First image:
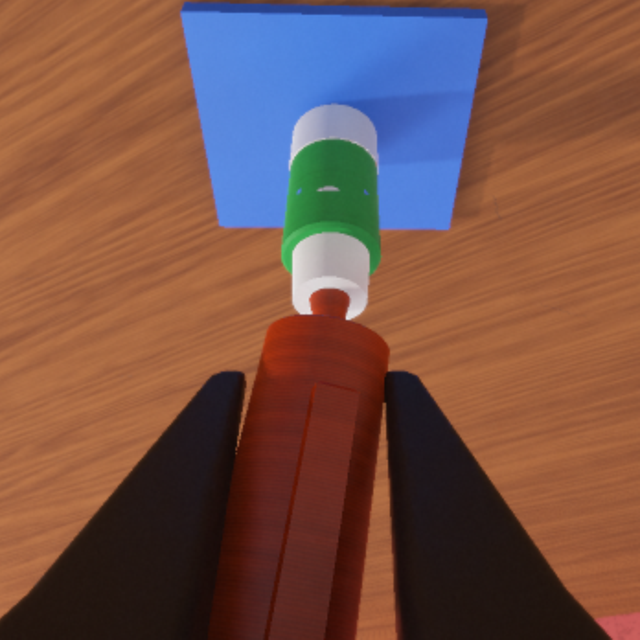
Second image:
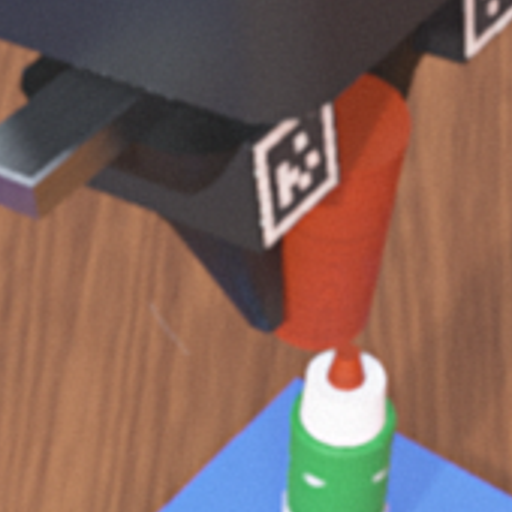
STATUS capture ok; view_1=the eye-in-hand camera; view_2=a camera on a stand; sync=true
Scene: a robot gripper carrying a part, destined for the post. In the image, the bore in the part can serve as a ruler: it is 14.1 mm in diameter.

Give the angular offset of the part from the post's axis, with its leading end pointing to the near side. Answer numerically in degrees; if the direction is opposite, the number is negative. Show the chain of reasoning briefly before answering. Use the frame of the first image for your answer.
If it were straight, the part would be seen about 57° from end-on
It's seen about 67° from end-on
Its back end leans 67 - 57 = 10° to the far side, so its leading end points to the near side
=> 10
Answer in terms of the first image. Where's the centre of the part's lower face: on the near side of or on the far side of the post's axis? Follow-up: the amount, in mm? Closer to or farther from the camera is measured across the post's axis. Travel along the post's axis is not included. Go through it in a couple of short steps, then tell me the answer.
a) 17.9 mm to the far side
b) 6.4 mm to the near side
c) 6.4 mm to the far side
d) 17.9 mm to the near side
The first image: leading end at (328, 342), post at (328, 331)
The second image: leading end at (315, 304), post at (347, 352)
Let g be the gap along the axis, d the offset away from the first image's camera, and s the offset to the right in the first image
s ≈ 0.0 mm
In the first image it looks 1.4 mm out along the axis: 0.82 g + 0.57 d = 1.4
In the second image it looks 6.8 mm out along the axis: 0.69 g - 0.4 d + 0.61 s = 6.8
Solving: g = 6.2 mm, d = -6.4 mm
=> b
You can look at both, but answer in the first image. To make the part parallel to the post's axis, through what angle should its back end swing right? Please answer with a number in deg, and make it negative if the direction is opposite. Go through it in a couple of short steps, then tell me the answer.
Leading end at (328, 342)
30 mm back along its center line: (279, 606)
If it were straight, that would be at (319, 601)
The difference has a component of 41.5 px left
At about 9.82 px/mm, that's 41.5 / 9.82 = 4.2 mm
Its back end leans asin(4.2 / 30) = 8° that way, so its leading end points right
=> 8
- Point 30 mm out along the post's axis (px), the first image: (321, 554)
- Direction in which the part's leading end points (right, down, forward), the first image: [0.14, -0.79, 0.60]
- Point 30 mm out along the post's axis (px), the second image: (359, 206)
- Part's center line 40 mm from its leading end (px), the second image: (343, 145)
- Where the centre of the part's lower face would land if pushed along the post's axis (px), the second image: (313, 332)
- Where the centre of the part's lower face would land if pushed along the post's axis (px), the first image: (329, 304)
